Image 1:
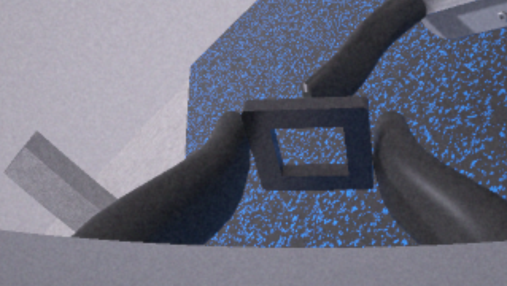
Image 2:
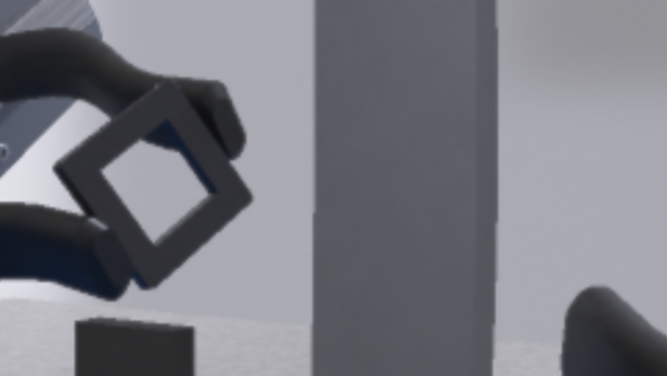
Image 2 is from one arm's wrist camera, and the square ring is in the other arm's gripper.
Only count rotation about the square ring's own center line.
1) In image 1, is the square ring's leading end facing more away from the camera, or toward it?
Away
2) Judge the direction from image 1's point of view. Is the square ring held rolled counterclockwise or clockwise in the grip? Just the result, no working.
Counterclockwise
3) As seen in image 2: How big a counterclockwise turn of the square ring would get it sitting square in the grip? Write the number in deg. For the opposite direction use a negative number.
7
